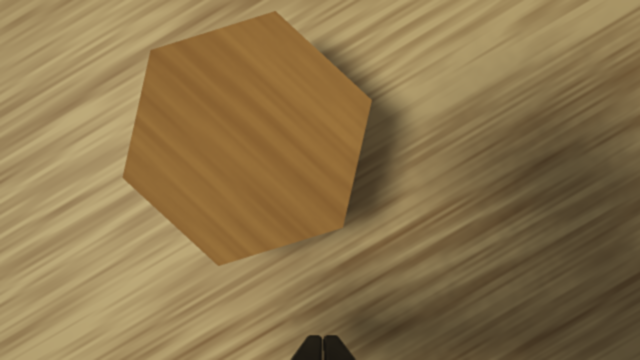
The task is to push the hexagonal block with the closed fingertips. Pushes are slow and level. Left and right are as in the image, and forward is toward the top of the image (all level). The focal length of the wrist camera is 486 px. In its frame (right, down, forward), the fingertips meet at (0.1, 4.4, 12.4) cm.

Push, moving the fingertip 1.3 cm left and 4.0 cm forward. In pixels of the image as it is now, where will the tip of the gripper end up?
(271, 199)

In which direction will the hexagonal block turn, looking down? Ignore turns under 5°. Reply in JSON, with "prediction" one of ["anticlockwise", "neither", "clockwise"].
{"prediction": "neither"}
